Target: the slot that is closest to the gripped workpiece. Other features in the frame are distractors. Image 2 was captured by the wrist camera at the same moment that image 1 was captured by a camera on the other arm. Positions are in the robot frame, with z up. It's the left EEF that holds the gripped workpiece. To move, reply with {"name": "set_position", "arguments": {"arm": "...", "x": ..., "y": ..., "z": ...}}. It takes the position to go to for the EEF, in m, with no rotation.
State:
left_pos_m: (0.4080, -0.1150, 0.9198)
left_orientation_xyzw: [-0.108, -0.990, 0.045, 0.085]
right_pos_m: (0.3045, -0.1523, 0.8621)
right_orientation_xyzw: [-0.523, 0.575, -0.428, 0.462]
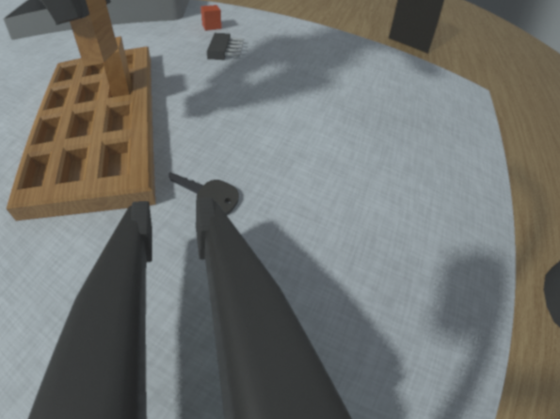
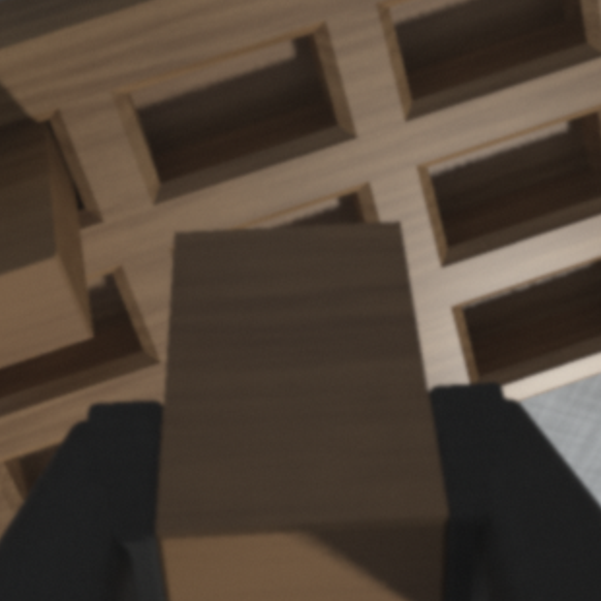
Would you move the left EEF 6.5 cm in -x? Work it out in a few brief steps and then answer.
Now at (0.4080, -0.1150, 0.9198)
Move by (-0.0650, 0.0000, 0.0000)
x: 0.4080 - 0.0650 = 0.3430
y: -0.1150 + 0.0000 = -0.1150
z: 0.9198 + 0.0000 = 0.9198
Answer: {"name": "set_position", "arguments": {"arm": "left", "x": 0.3430, "y": -0.1150, "z": 0.9198}}
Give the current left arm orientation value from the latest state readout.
[-0.108, -0.990, 0.045, 0.085]
